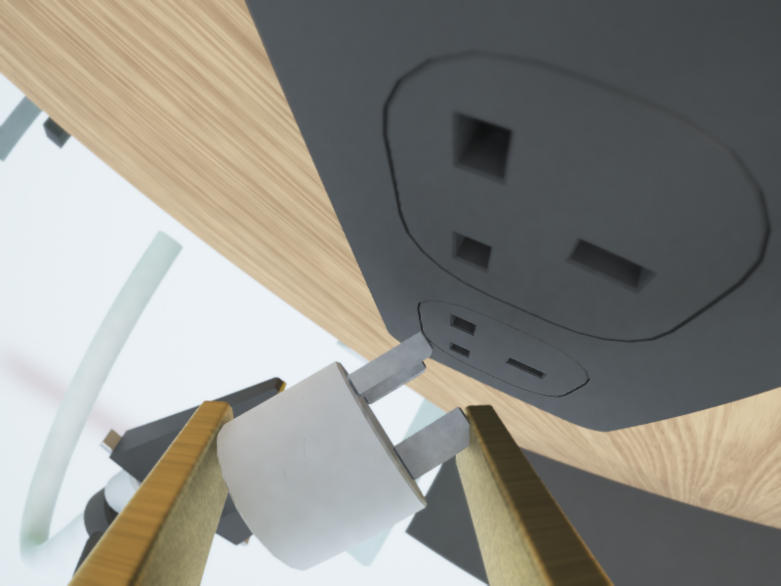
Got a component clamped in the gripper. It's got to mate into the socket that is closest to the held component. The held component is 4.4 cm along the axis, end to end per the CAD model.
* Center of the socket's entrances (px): x=497, y=355
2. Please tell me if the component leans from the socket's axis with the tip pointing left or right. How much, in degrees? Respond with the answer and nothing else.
31 degrees right
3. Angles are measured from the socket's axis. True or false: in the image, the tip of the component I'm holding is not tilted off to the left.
True
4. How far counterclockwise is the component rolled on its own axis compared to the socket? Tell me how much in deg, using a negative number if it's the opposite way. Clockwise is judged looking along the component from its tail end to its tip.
-6
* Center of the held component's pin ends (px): x=449, y=391
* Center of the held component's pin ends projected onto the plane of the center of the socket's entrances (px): x=478, y=332
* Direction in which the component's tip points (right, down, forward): [0.85, -0.50, 0.15]
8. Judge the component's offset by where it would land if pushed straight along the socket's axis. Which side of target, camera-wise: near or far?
Near.
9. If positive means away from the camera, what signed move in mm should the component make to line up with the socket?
+10.6 mm
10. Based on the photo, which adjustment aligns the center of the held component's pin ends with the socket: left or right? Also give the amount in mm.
6.1 mm right
